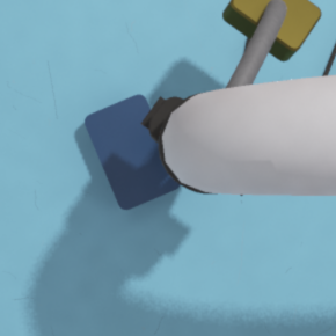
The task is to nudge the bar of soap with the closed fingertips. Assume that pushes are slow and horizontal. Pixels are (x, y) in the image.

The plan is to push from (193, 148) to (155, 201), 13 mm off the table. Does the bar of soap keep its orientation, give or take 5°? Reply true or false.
false
